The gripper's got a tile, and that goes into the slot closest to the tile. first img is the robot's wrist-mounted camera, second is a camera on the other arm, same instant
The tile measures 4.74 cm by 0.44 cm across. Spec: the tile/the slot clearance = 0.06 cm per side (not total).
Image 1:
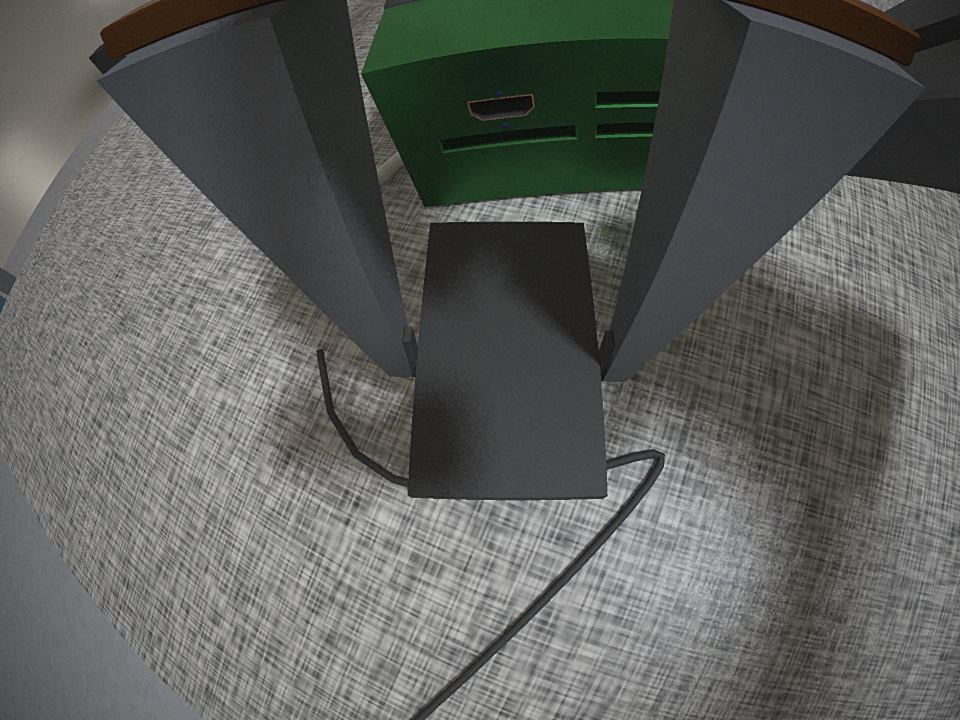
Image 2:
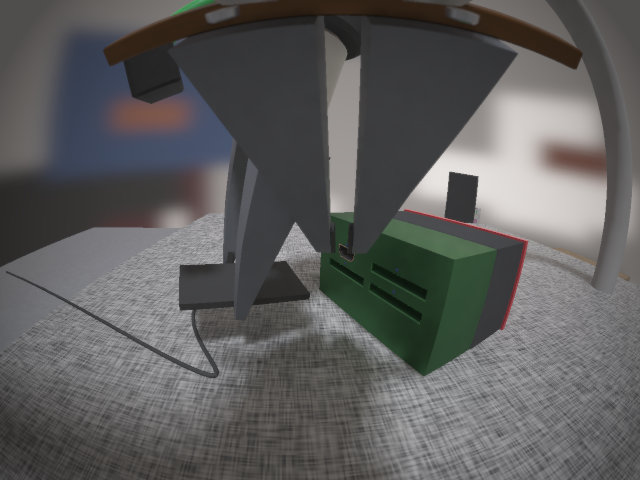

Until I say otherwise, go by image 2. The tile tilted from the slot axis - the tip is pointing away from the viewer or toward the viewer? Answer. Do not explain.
away
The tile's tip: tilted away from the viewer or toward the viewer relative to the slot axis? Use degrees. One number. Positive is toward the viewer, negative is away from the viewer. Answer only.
-2
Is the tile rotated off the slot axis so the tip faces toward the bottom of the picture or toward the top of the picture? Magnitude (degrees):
down, 3°
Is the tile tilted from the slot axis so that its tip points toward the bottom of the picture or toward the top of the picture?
down
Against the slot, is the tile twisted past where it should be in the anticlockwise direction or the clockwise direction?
clockwise
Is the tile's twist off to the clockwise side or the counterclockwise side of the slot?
clockwise
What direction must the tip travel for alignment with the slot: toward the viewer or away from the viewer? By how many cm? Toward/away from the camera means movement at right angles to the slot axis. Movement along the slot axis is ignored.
toward, 0.16 cm
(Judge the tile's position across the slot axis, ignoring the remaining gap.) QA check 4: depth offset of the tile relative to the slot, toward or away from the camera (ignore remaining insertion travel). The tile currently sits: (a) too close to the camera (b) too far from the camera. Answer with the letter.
b
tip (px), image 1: x=506, y=225
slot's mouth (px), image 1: x=508, y=138
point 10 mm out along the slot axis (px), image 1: x=508, y=157
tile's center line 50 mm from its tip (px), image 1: x=508, y=376
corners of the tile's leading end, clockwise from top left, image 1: x=430, y=222, x=583, y=222, x=581, y=231, x=432, y=231
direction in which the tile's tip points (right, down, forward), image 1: [0.02, -0.92, 0.40]
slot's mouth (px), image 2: x=344, y=271
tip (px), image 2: x=296, y=278
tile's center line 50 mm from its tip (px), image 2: x=226, y=283
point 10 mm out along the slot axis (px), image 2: x=333, y=272
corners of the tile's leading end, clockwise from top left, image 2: x=286, y=260, x=310, y=293, x=309, y=299, x=285, y=265
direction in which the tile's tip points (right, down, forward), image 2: [0.88, -0.02, 0.48]
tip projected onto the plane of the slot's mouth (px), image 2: x=343, y=271
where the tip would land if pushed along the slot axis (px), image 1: x=504, y=140
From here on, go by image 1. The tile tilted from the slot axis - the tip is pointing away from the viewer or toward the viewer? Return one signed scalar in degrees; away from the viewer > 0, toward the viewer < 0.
3
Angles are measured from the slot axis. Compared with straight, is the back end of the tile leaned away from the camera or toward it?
Toward the camera
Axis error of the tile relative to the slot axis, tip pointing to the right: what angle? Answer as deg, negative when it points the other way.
0
